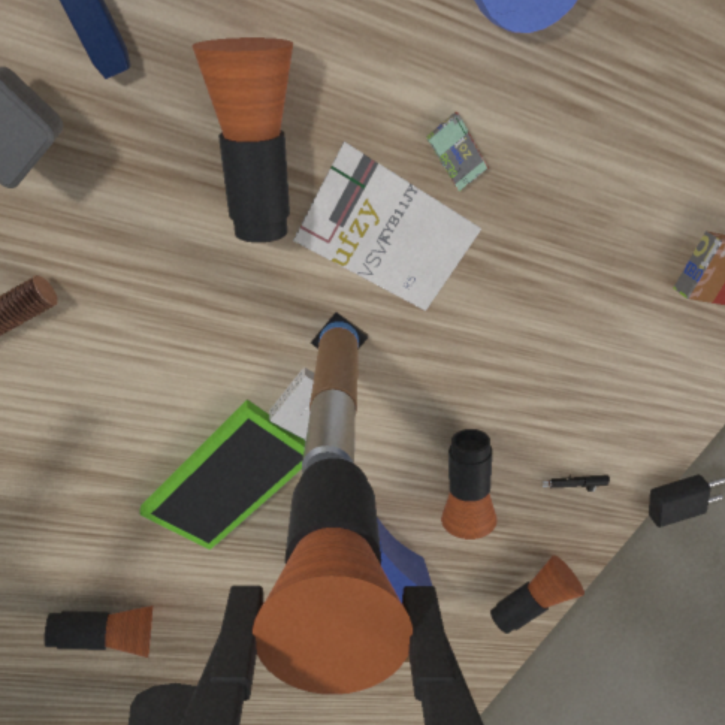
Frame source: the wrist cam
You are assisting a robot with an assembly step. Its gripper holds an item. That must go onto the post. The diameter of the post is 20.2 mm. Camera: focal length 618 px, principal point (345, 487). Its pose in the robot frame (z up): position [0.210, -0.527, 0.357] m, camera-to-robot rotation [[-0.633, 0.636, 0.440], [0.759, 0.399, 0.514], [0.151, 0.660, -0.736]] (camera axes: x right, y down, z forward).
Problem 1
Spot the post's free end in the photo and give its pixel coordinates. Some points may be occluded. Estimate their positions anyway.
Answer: (327, 470)
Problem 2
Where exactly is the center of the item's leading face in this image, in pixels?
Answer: (333, 489)
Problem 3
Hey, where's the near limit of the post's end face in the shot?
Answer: (329, 451)
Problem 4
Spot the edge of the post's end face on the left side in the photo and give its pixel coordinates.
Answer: (305, 469)
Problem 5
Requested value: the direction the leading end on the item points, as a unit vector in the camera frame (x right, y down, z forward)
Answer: [-0.01, -0.51, 0.86]
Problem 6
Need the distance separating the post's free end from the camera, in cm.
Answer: 23.5 cm
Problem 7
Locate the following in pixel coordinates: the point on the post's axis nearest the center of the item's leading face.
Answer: (324, 502)
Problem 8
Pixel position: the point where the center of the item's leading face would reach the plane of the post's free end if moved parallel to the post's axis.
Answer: (335, 457)
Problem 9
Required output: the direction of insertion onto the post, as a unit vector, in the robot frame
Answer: [0.00, 0.22, -0.97]
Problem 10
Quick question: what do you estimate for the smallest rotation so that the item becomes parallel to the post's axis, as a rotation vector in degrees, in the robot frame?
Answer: [0, 4, 1]
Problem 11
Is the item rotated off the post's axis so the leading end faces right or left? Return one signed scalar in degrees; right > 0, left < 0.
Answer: -2
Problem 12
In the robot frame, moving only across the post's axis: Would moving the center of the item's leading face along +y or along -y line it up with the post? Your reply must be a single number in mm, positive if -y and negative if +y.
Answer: -1
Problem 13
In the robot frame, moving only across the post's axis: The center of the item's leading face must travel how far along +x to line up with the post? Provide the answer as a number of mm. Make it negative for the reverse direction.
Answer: 7
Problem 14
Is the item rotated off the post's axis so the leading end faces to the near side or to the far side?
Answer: Far side
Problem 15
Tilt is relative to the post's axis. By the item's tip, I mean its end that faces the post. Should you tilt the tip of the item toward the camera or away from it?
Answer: toward
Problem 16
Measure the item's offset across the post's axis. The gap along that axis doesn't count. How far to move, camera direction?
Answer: 6 mm away from the camera.
